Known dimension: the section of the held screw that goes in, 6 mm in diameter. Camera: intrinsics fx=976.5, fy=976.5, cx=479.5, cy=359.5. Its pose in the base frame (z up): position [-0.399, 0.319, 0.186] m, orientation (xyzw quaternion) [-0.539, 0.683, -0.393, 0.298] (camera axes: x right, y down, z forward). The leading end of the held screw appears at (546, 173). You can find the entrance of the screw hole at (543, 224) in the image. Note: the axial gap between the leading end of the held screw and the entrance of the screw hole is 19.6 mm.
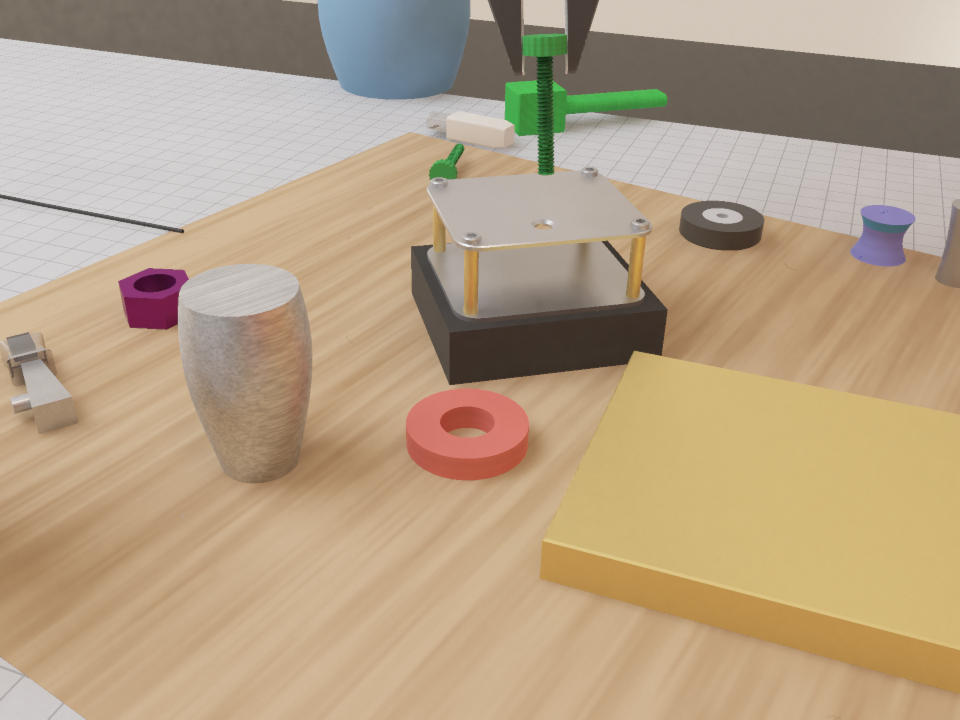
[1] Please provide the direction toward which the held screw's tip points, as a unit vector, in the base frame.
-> [-0.16, -0.02, -0.99]

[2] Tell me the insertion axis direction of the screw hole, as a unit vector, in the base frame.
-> [0.00, 0.00, -1.00]

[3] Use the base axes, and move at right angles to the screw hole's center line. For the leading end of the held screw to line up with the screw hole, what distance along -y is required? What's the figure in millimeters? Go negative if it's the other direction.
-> +0.8

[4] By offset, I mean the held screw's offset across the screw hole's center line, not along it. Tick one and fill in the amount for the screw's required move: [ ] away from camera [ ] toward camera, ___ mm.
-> Away from camera, 2.2 mm

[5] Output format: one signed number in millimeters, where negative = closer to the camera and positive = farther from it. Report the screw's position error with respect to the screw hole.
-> -2.2

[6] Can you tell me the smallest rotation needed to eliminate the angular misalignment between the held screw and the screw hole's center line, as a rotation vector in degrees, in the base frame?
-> [1, -9, 0]

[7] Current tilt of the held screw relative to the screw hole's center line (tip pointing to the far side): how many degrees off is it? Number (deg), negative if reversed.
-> -8

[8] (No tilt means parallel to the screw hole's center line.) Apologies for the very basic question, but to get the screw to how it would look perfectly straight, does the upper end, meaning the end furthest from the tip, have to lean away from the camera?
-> No

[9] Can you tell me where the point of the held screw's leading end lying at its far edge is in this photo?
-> (546, 172)

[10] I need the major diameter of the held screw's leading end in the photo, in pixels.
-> 17 px

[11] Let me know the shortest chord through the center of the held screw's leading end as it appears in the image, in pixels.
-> 3 px

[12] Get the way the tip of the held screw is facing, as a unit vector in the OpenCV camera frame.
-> [0.04, 0.92, 0.38]

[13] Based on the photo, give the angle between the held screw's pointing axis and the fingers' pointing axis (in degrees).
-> 20°

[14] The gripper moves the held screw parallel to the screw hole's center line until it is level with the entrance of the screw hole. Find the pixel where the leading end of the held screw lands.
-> (543, 227)

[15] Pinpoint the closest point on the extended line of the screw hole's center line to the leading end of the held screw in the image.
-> (546, 171)

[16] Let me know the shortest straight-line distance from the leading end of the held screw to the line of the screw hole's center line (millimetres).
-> 2.2 mm
